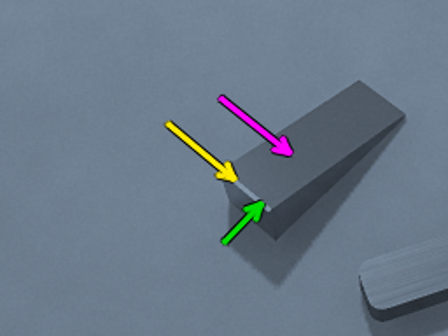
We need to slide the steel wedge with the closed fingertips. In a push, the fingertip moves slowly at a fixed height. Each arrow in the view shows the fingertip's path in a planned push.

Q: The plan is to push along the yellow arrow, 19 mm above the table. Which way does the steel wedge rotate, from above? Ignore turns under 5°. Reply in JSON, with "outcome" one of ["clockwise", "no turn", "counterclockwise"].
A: {"outcome": "counterclockwise"}
